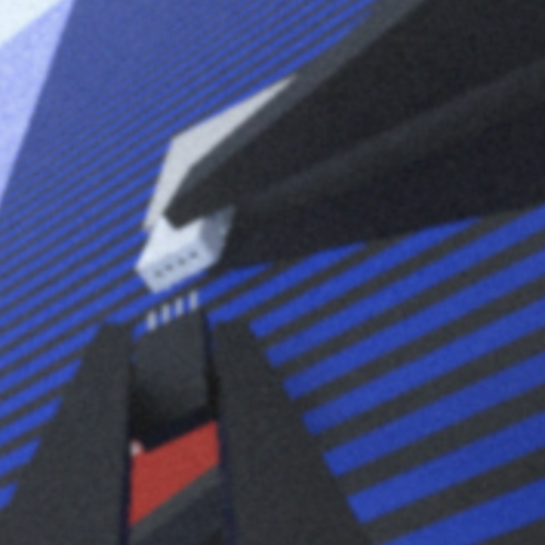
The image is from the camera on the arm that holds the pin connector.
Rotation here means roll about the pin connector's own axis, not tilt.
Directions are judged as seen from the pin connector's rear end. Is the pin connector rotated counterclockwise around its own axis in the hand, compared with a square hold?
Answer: yes
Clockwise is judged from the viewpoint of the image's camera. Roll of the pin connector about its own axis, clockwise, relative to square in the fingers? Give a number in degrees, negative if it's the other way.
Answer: -28
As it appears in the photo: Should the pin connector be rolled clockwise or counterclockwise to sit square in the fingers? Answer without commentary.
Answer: clockwise
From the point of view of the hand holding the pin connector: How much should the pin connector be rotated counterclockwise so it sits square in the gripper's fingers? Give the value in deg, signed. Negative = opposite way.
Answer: -28
